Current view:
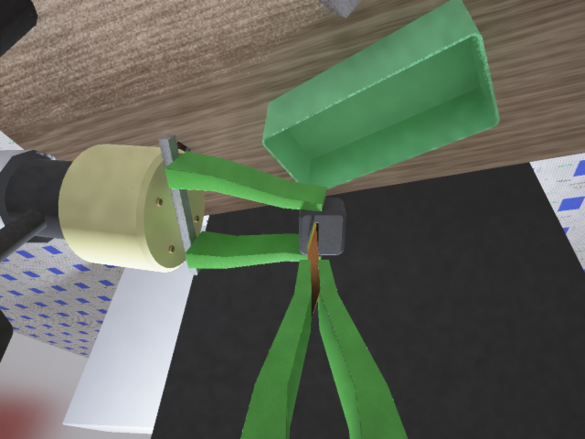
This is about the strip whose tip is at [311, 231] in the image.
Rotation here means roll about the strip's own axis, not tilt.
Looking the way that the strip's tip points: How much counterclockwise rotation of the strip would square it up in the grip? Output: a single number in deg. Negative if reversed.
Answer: +13
